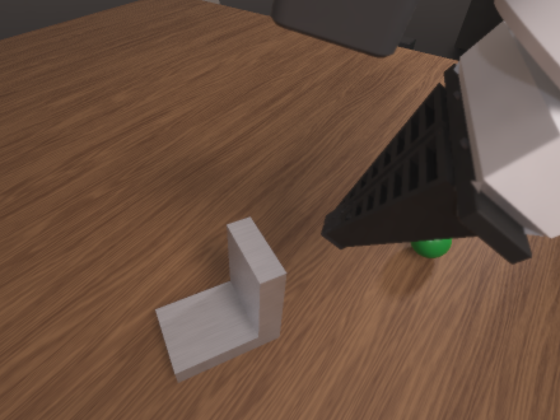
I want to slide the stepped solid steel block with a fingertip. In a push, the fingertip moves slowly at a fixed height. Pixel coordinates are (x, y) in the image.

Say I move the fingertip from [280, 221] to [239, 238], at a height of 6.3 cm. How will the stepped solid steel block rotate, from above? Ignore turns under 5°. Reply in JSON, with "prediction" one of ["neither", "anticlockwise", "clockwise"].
{"prediction": "anticlockwise"}

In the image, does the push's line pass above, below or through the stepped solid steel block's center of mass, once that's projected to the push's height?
Above it

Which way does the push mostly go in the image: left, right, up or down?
left
